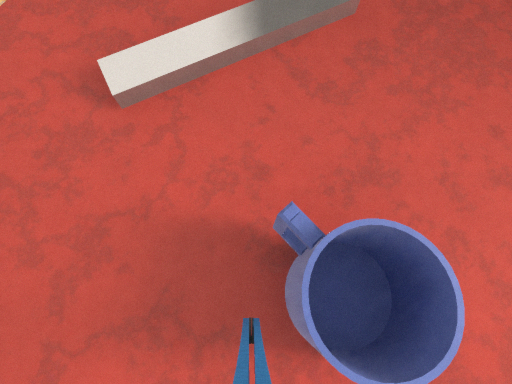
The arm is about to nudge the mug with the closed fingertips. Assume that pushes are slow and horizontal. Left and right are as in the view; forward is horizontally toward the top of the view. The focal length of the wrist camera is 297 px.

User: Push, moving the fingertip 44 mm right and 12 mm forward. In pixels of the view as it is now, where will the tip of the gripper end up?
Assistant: (329, 298)

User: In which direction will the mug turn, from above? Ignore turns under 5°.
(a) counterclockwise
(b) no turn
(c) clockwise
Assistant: b
